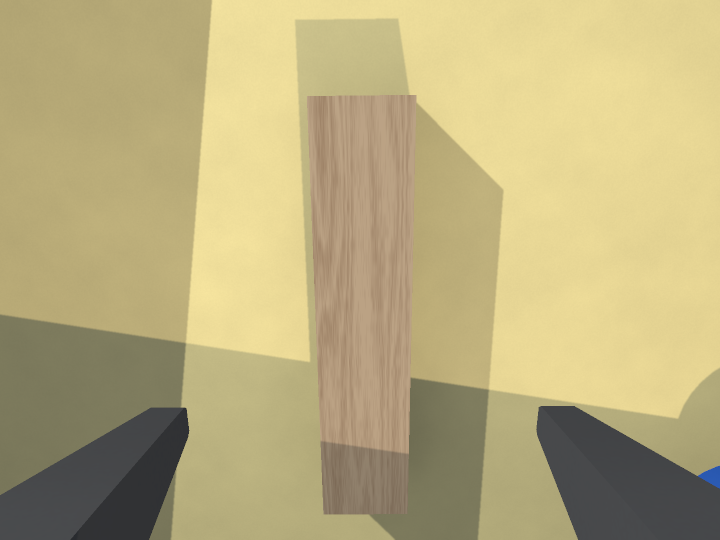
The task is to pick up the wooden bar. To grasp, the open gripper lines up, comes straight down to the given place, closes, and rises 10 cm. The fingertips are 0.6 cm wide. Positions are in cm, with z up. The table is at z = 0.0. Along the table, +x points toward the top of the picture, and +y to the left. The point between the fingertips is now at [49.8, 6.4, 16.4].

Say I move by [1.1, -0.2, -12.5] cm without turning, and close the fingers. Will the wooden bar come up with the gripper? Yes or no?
No

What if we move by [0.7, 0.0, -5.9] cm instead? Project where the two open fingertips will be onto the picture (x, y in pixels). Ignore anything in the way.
[248, 283] and [476, 282]

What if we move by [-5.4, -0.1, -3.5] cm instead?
[249, 510] and [482, 510]

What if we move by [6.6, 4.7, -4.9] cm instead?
[29, 66] and [306, 64]

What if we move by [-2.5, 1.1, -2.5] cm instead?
[186, 448] and [451, 447]

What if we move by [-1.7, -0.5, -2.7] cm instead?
[250, 416] and [517, 415]

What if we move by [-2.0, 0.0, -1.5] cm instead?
[217, 456] and [507, 456]
